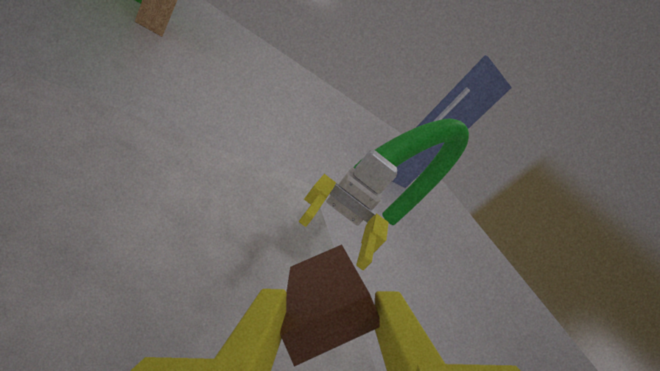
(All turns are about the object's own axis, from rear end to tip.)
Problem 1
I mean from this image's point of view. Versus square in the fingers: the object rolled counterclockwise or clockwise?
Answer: Counterclockwise
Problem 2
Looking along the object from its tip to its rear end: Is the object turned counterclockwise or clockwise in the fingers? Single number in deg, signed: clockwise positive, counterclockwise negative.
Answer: +23
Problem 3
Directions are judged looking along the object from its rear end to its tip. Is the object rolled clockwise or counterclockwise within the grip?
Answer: Counterclockwise
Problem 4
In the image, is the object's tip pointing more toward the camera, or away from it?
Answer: Away
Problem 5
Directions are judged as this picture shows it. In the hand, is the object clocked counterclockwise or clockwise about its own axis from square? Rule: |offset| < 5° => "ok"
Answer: Counterclockwise
